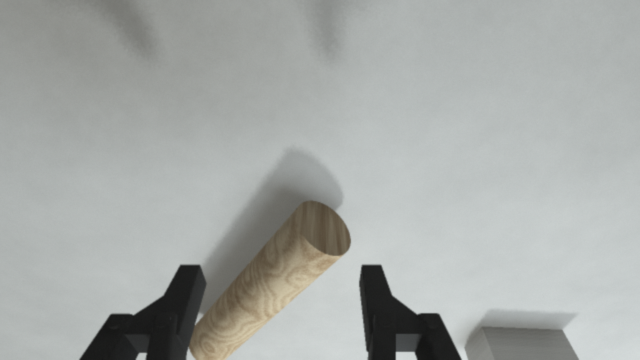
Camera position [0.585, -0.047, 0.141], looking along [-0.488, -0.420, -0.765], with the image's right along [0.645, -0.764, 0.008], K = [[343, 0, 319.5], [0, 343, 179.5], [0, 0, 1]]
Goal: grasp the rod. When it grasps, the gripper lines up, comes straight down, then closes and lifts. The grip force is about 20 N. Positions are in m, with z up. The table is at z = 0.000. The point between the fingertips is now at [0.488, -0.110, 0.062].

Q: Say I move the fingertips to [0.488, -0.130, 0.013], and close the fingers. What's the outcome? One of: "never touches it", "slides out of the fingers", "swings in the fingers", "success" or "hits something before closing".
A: slides out of the fingers

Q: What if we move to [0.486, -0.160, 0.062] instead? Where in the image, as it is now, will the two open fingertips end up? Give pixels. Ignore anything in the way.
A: [302, 318] and [435, 318]

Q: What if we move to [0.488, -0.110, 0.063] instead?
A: [203, 275] and [360, 275]
